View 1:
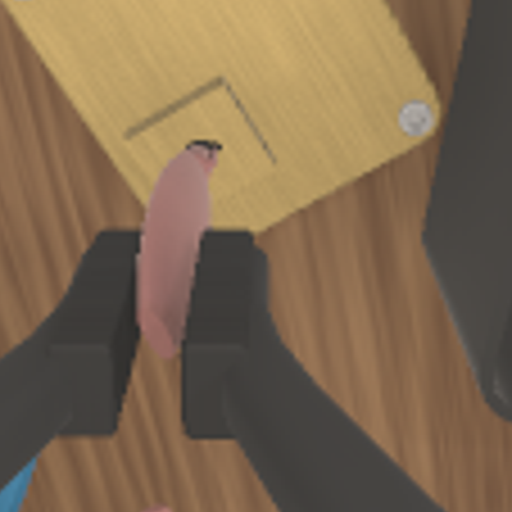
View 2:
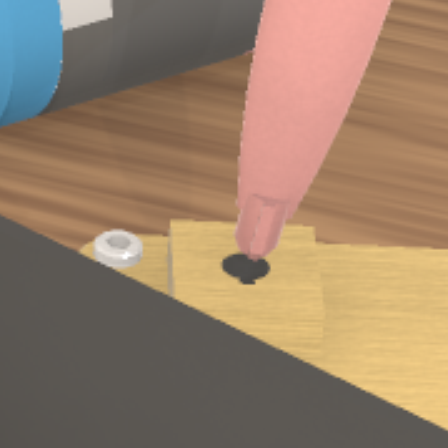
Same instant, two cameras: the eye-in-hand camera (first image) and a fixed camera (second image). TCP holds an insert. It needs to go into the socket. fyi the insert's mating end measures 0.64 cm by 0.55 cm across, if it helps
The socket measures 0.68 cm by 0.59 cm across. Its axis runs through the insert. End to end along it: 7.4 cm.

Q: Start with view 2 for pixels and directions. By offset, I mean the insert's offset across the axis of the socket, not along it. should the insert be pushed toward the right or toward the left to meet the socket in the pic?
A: toward the left

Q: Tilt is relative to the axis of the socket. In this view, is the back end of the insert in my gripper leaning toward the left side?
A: No

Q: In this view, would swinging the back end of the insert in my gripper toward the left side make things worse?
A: No
